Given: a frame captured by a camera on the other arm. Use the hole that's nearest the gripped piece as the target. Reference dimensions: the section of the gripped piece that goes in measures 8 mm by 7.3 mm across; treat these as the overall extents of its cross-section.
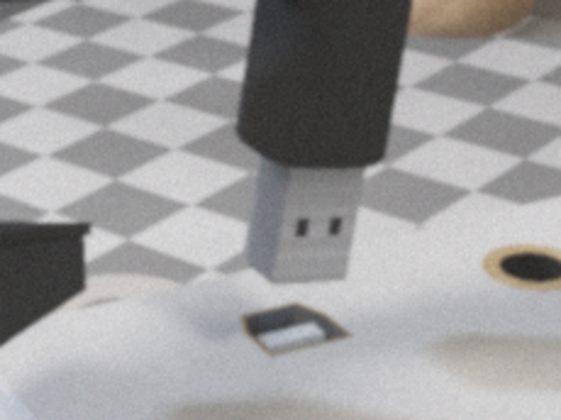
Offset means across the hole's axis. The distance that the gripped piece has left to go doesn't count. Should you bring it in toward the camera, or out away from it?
Out away from it
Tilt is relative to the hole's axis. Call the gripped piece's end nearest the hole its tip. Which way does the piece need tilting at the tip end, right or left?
Right
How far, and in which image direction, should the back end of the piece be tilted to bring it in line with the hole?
9° to the left
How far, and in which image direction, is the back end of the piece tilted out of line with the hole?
9° to the right
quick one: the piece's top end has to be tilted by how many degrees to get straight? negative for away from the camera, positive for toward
+5°
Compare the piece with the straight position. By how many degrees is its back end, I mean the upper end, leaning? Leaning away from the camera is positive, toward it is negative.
+5°
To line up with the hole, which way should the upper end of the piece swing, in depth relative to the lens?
Toward the lens
